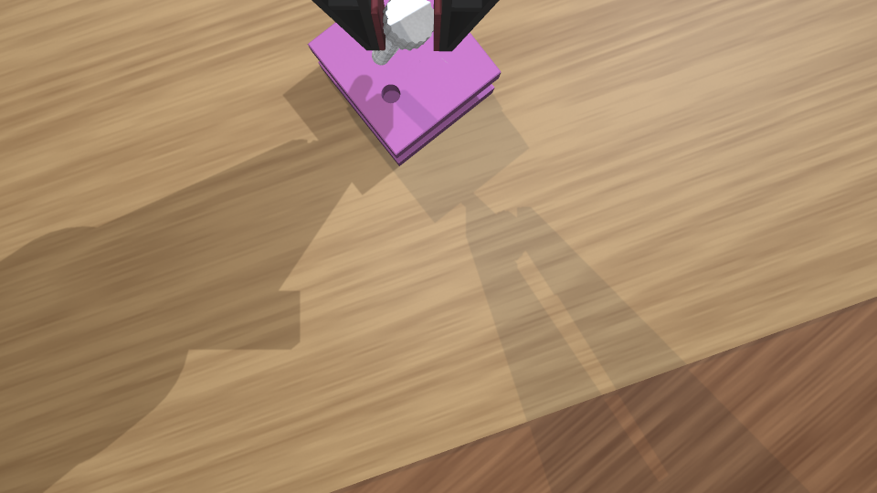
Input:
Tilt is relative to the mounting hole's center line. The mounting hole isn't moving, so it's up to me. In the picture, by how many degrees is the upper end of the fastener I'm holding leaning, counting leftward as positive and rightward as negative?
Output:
-19°

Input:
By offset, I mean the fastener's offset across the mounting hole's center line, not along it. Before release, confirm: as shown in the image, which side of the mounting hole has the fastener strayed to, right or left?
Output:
Left

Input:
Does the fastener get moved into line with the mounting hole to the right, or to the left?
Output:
right

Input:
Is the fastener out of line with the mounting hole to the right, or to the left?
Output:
left

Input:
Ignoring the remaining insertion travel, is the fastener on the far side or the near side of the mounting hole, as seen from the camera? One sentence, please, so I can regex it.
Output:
It is on the far side.

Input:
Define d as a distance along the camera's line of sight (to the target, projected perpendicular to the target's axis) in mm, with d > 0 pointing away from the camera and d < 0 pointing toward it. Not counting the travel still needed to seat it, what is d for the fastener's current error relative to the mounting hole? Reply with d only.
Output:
9.2
